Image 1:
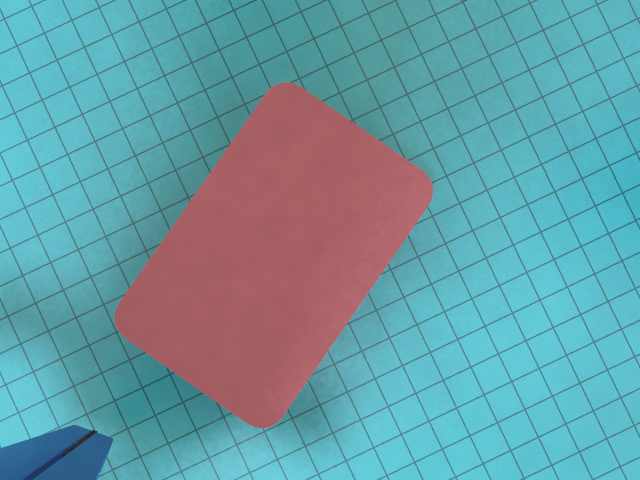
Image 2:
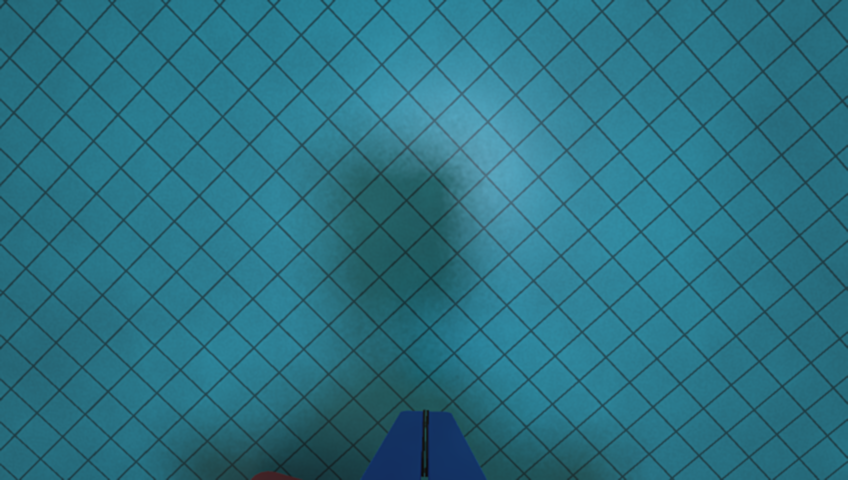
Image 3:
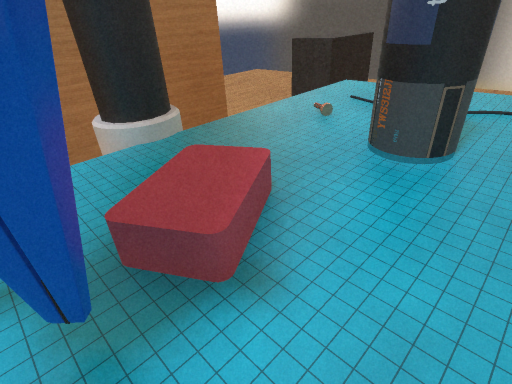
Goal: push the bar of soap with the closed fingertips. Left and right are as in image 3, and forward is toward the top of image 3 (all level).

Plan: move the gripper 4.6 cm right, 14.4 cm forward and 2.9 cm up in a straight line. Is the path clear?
No
